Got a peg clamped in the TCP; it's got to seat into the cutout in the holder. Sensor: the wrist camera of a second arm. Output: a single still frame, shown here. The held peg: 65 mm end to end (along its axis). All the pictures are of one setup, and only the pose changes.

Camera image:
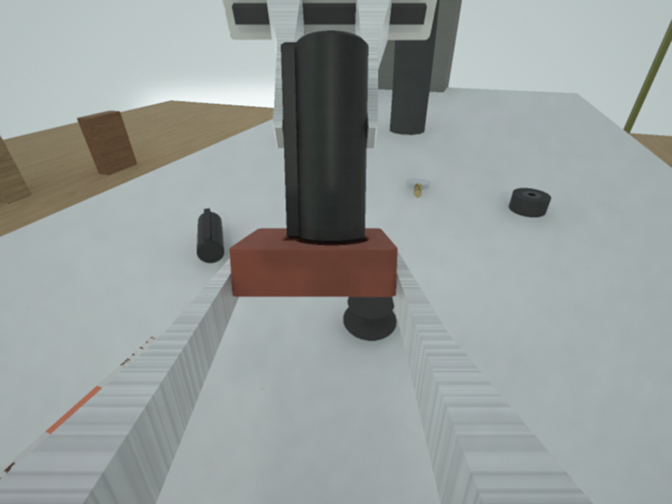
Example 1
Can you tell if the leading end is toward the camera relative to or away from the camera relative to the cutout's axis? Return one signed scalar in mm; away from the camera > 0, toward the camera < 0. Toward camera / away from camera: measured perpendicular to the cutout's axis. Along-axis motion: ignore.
0.0

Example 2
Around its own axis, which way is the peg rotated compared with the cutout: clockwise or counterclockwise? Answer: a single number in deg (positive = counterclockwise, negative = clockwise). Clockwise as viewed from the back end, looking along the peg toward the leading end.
0

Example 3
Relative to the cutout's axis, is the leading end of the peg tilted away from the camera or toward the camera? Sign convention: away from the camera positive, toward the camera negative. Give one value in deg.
0

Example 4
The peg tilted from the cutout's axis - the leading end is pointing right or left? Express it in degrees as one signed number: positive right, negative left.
0

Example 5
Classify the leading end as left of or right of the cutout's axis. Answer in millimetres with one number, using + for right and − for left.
0.0

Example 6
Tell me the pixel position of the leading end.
(331,237)

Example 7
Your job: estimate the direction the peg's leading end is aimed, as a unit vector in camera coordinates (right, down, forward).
[0.00, 0.98, 0.22]

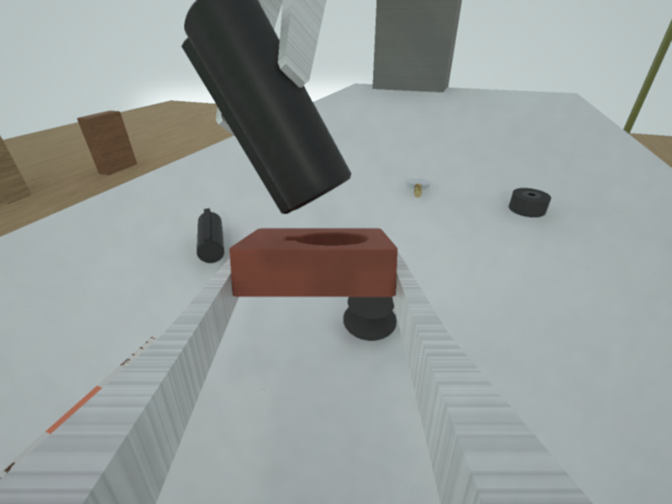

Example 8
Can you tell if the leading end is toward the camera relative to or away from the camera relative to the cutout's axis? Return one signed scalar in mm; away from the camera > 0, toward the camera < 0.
-4.5

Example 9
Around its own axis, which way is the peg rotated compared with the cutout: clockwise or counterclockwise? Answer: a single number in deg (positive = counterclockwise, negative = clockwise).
-20

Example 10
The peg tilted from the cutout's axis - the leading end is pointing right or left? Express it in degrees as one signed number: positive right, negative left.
29

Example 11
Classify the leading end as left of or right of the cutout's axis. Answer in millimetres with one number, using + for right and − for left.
-3.4

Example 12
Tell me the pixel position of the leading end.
(322,194)

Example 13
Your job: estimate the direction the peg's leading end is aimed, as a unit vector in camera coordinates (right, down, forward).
[0.49, 0.85, 0.19]

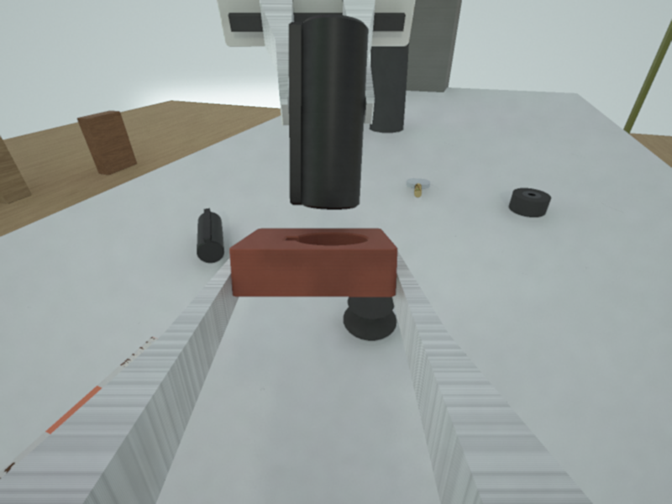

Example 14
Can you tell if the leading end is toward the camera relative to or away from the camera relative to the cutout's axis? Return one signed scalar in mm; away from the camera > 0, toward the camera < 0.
17.7

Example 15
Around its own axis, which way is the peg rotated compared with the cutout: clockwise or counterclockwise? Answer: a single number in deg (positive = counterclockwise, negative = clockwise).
3

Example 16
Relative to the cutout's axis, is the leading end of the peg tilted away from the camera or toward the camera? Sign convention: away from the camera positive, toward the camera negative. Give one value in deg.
4

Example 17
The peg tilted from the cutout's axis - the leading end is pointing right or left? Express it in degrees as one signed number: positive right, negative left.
-2

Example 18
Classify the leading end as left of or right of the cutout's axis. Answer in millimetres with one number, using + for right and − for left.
-0.8

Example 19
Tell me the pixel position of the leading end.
(329,205)

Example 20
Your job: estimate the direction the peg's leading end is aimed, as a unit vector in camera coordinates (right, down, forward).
[-0.03, 0.96, 0.29]

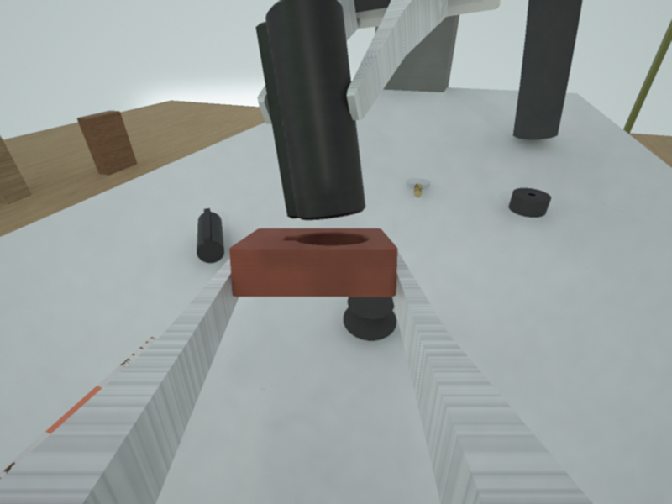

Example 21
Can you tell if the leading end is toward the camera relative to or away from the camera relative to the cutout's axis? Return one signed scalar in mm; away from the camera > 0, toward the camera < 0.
-2.7

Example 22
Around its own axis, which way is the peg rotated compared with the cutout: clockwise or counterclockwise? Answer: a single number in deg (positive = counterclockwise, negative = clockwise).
-20

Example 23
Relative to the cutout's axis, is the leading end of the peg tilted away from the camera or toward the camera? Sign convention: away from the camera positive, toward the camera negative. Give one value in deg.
0

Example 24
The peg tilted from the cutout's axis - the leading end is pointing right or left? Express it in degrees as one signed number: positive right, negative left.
8

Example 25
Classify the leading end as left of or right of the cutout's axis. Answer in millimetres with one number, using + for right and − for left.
0.1

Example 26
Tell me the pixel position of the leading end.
(331,214)

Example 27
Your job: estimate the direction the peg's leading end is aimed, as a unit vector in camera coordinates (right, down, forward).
[0.13, 0.97, 0.22]
